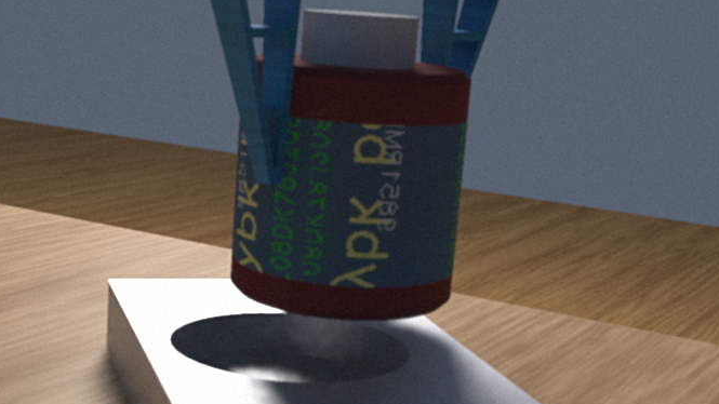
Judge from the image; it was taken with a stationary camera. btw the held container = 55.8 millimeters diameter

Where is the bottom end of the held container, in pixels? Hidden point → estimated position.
(339, 293)
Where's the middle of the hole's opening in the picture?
(289, 344)
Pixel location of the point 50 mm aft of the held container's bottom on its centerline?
(354, 96)
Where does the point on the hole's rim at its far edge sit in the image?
(293, 313)
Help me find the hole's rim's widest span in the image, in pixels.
241 px
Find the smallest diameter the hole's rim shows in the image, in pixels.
69 px
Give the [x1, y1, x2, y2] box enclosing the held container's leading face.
[238, 269, 441, 321]
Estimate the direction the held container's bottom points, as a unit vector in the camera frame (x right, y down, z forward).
[-0.07, 0.97, 0.22]
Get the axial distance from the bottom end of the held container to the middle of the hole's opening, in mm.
8.3 mm
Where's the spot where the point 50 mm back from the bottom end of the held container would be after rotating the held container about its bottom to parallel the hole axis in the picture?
(354, 96)
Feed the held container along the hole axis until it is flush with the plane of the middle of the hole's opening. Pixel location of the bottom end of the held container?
(336, 324)
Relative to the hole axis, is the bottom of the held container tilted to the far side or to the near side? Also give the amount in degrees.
0.0°
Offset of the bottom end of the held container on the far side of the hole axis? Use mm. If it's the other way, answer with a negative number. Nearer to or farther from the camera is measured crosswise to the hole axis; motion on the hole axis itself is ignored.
+20.8
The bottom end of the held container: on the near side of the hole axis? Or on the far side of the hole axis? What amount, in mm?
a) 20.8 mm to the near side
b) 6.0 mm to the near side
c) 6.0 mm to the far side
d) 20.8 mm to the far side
d
